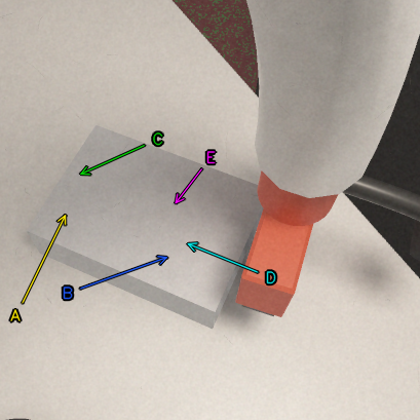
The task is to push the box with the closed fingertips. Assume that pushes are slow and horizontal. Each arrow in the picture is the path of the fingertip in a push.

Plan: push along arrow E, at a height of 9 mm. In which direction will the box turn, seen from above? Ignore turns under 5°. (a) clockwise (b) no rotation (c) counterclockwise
b

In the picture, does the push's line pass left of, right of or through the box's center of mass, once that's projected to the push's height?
Through it

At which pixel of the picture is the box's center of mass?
(151, 222)

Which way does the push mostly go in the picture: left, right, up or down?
down

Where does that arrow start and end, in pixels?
From (201, 169) to (175, 202)
